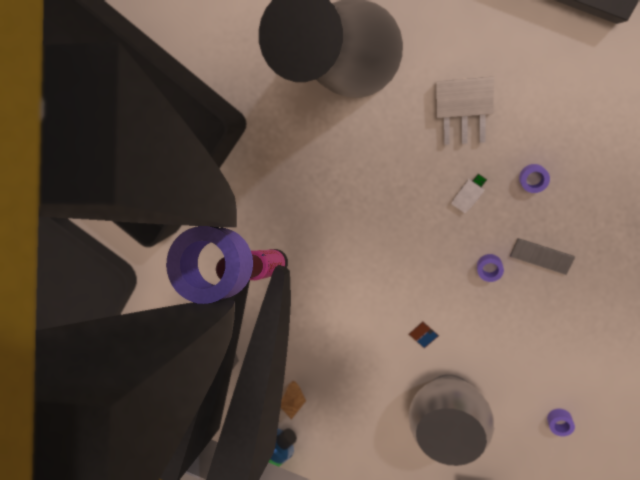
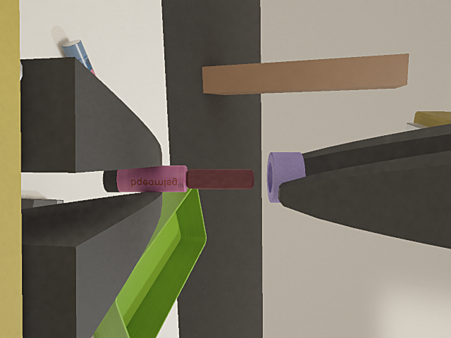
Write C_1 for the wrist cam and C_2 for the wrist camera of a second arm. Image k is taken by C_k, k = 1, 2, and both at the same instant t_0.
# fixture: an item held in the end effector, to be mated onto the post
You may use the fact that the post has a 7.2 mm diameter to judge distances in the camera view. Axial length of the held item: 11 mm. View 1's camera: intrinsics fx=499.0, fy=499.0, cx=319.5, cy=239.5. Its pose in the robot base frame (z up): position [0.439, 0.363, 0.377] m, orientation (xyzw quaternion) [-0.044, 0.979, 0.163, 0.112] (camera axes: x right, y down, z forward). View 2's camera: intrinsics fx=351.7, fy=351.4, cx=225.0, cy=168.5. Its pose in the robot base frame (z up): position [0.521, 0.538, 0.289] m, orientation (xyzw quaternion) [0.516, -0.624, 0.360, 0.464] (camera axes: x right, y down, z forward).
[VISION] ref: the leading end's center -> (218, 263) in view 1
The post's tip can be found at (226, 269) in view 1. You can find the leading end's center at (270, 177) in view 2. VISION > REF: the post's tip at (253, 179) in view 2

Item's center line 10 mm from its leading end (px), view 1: (203, 264)
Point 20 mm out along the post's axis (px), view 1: (197, 274)
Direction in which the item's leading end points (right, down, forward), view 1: [0.16, 0.01, 0.99]
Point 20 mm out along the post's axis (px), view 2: (308, 179)
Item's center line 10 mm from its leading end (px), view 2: (297, 177)
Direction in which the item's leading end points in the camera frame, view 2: [-1.00, 0.00, -0.02]
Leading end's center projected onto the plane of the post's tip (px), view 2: (253, 177)
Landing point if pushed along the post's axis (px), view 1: (227, 262)
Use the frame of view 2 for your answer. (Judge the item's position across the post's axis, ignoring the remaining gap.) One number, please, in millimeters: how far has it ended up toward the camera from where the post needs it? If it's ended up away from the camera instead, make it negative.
-1.9 mm
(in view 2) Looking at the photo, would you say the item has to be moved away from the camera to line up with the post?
No
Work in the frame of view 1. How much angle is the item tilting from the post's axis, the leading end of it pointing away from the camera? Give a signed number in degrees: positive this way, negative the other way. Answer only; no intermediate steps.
0
